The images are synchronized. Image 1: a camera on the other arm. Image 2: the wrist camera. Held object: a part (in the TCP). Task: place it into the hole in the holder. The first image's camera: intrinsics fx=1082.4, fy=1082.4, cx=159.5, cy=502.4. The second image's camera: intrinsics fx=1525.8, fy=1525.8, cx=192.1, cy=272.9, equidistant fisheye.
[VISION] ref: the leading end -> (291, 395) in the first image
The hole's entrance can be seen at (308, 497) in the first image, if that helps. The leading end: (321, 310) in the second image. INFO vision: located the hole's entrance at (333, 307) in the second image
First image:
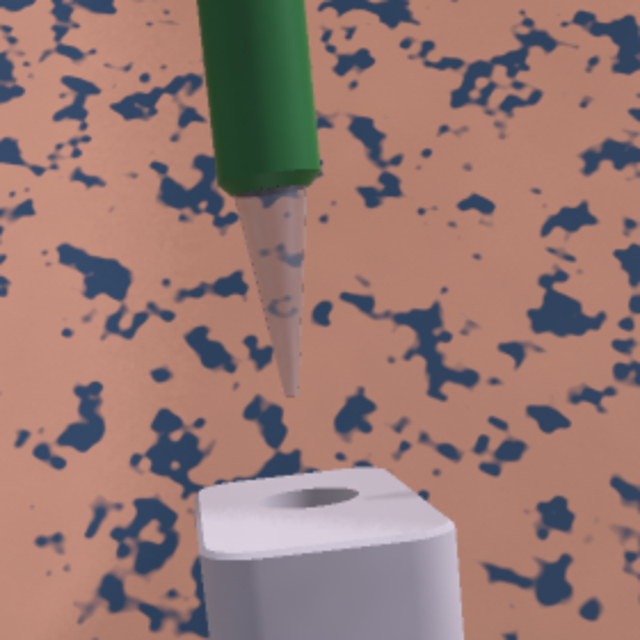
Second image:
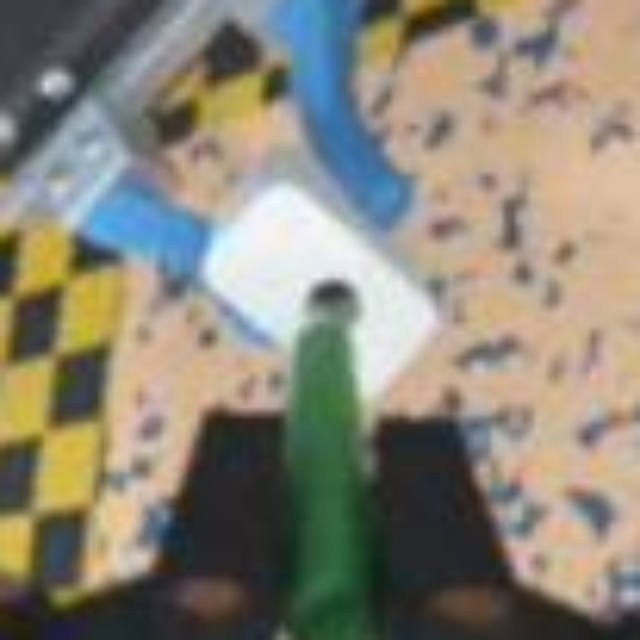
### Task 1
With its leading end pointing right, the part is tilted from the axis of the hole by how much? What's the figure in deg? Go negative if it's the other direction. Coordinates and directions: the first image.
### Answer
0

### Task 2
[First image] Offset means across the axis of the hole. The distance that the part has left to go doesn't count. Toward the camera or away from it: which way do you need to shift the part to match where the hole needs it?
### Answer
Away

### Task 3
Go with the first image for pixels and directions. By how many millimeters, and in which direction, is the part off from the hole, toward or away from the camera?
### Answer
2.9 mm toward the camera

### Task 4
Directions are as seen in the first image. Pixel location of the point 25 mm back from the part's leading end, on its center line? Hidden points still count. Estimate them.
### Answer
(258, 75)

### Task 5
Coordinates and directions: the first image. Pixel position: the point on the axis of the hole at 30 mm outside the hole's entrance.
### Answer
(271, 134)

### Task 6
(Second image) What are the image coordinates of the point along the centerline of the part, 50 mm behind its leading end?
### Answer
(326, 455)

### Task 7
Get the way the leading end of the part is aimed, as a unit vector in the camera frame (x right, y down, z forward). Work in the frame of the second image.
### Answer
[0.07, -0.28, 0.96]

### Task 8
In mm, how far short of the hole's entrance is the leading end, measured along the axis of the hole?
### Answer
9.1 mm

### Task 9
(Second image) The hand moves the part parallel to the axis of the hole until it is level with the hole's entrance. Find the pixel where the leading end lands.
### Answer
(321, 290)

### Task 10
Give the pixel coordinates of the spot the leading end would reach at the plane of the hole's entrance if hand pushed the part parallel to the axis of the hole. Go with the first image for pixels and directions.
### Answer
(302, 505)

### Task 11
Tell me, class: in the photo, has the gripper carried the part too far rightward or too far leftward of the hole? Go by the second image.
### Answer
It has carried it too far leftward.

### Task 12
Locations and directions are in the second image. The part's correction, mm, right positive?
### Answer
1.5 mm

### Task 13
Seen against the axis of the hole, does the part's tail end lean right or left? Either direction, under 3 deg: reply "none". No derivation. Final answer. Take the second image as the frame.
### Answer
none

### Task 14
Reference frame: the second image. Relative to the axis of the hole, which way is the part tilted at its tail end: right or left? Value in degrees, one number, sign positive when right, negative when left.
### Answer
0
